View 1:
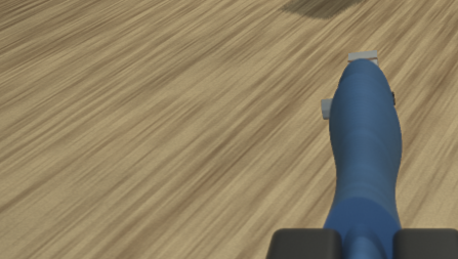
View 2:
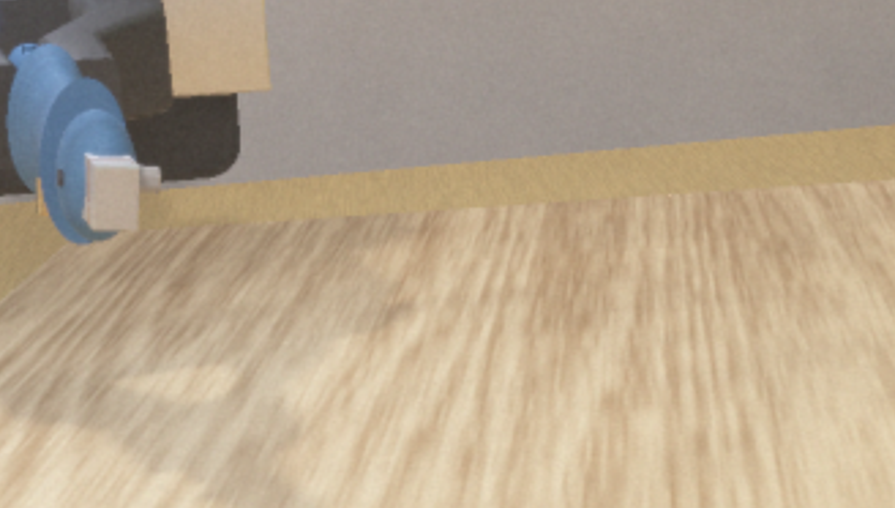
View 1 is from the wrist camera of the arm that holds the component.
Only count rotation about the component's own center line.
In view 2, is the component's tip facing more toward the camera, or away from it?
Toward
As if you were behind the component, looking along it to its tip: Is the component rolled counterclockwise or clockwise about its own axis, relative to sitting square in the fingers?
Counterclockwise
